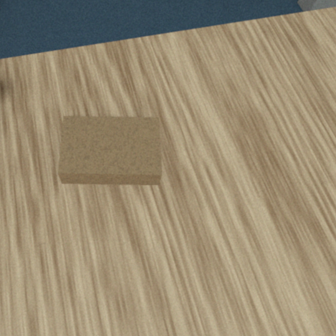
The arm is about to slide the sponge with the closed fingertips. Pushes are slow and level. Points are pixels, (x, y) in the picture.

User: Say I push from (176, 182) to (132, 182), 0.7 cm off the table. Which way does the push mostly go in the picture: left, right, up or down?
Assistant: left

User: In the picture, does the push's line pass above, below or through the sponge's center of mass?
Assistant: Below it

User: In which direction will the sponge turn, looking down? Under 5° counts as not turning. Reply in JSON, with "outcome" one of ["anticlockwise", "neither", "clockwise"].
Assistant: {"outcome": "clockwise"}
